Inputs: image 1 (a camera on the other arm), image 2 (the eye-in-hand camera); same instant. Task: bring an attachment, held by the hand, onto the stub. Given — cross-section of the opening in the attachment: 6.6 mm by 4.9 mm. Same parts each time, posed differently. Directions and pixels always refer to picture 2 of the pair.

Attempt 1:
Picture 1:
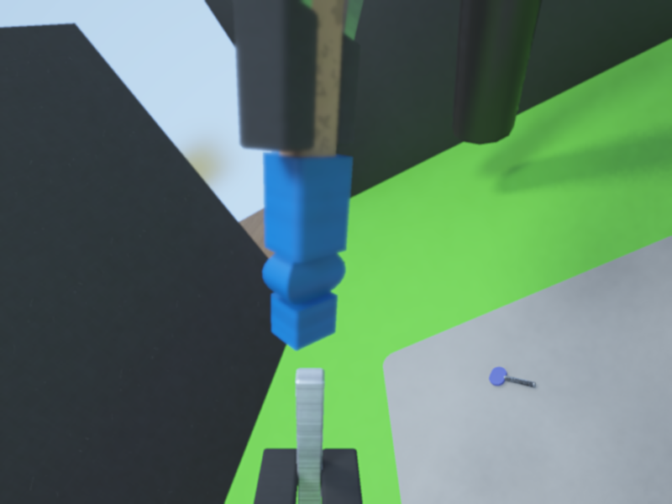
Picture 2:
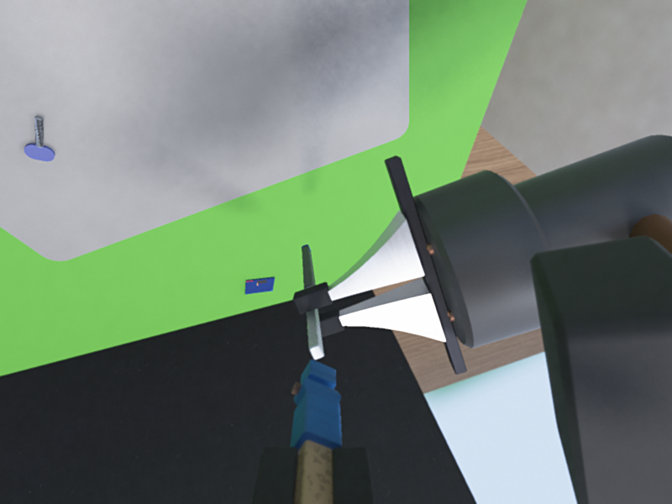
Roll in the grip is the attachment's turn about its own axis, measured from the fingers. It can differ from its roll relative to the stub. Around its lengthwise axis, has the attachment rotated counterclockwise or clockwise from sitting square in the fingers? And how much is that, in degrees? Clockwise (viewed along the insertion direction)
Clockwise, 27°

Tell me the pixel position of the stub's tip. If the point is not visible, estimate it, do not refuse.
(316, 352)

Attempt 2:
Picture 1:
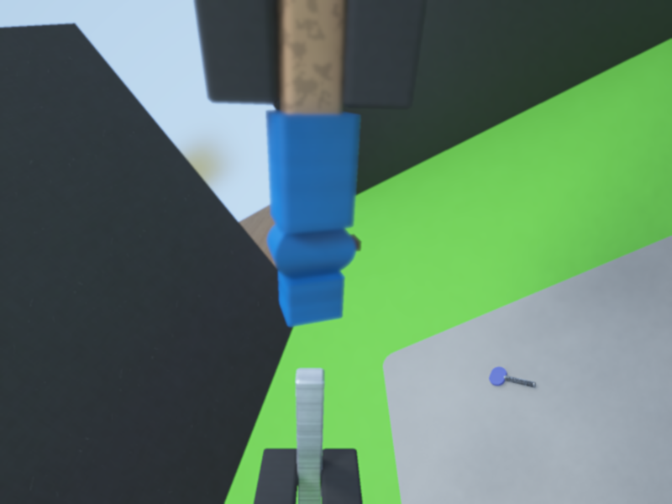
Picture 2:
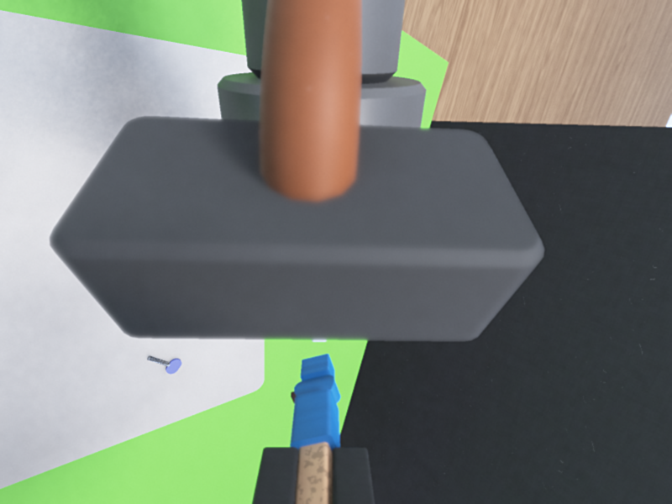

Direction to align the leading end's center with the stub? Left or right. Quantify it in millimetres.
0.0 mm

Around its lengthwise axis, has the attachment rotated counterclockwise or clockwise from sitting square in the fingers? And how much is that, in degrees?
Counterclockwise, 17°

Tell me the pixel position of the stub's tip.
(319, 338)

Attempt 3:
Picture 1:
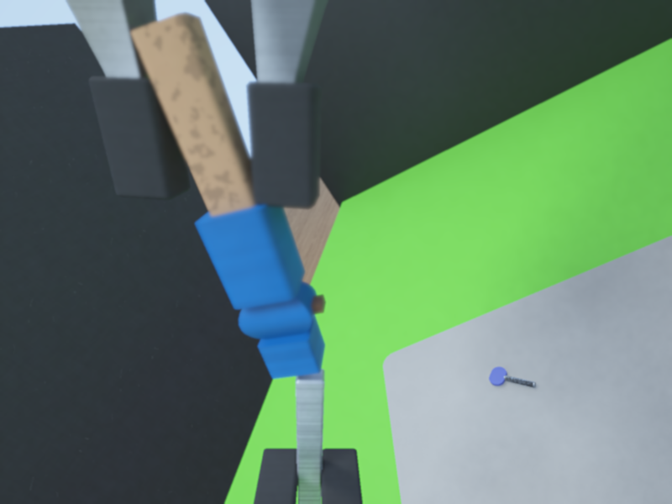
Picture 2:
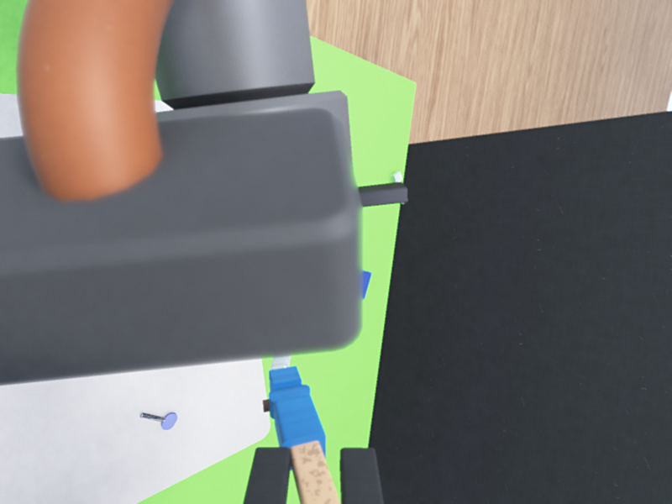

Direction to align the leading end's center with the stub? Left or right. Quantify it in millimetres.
Left, 1.9 mm

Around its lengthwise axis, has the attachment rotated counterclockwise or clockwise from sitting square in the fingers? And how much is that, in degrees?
Counterclockwise, 1°

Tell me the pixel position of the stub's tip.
(278, 372)

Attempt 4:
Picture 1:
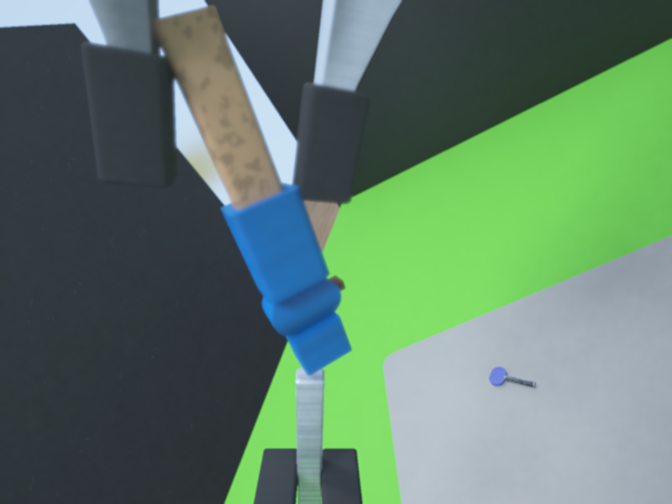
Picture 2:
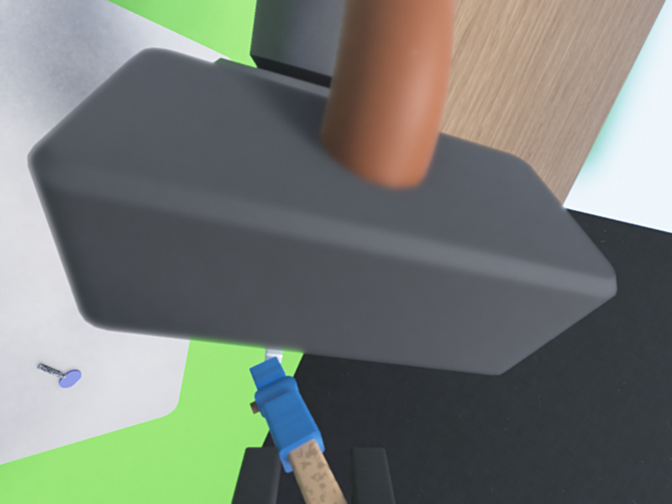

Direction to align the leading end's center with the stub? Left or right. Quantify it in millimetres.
Right, 2.6 mm

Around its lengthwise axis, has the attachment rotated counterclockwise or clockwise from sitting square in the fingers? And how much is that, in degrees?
Counterclockwise, 11°

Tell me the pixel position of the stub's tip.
(273, 360)

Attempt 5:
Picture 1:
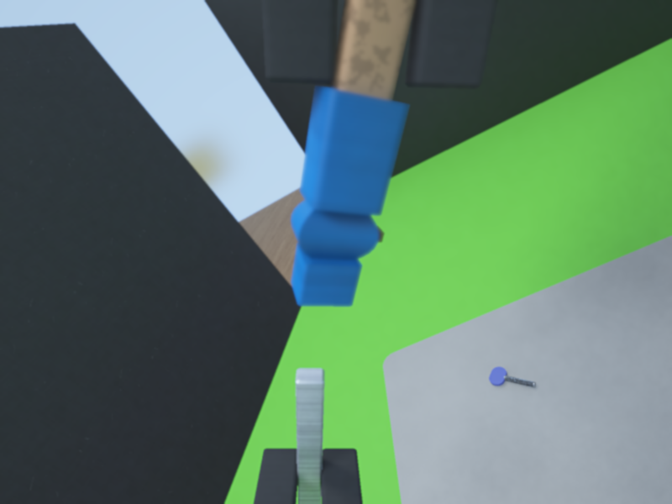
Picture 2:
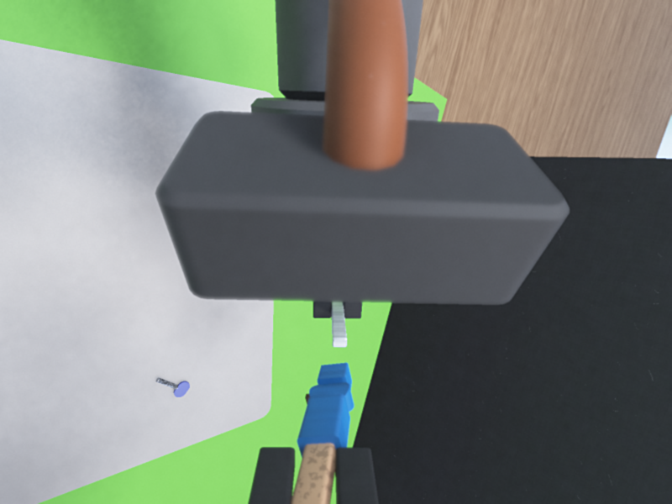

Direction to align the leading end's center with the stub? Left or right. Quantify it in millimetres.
Right, 1.9 mm

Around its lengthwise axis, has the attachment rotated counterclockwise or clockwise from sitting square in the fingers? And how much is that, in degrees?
Counterclockwise, 14°

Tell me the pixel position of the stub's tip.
(339, 343)
